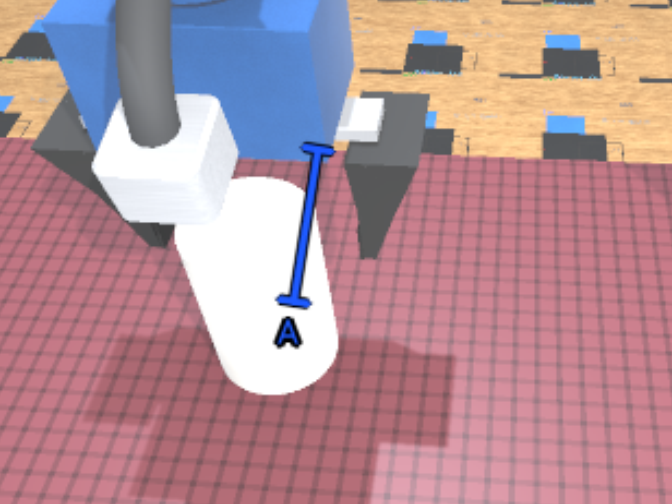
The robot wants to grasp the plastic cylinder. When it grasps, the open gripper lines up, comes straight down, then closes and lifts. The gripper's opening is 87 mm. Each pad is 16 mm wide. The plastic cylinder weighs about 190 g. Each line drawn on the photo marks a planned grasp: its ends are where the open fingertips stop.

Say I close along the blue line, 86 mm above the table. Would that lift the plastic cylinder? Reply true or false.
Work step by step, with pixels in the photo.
Open fingertips: (293, 301) and (318, 149)
Way in: clear.
Between the pads: nothing. They close 3 mm short of it.
Answer: false
